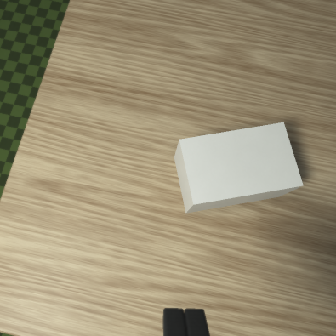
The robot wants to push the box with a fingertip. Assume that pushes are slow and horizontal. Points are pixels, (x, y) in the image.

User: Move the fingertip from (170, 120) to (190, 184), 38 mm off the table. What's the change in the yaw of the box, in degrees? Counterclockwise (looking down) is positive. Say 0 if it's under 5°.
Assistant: 40

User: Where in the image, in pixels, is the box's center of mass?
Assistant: (232, 170)
